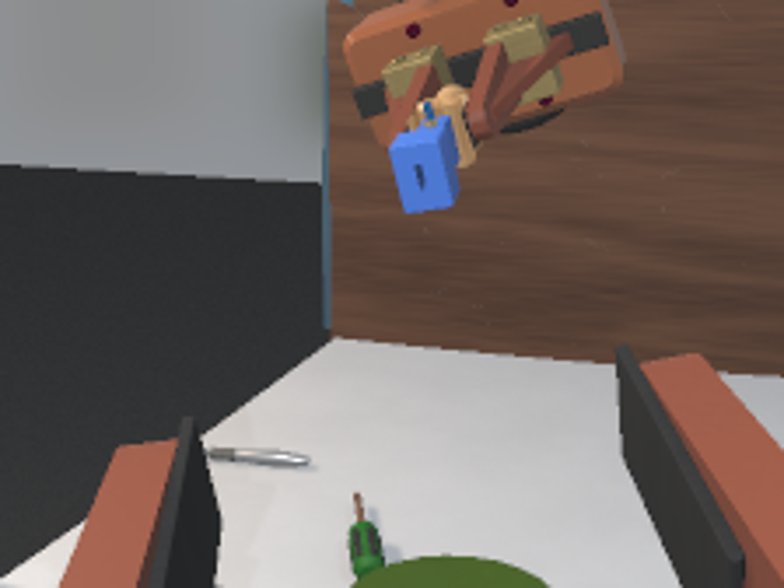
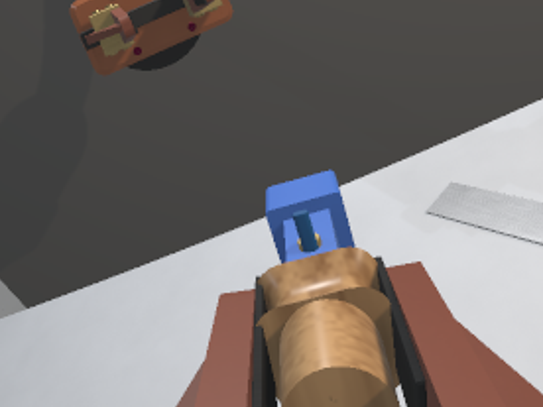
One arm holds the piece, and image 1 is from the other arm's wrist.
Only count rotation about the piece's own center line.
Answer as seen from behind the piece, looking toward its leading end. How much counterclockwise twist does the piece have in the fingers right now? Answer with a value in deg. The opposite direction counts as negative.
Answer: 7
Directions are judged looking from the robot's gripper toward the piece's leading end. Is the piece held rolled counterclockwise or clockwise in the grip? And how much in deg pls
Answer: Counterclockwise, 7 deg
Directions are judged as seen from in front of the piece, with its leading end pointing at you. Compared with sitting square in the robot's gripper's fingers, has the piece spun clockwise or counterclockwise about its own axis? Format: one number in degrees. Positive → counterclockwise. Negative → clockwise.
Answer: -7
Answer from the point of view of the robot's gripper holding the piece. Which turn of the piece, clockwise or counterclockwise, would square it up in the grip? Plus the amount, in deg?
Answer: Clockwise, 7 deg
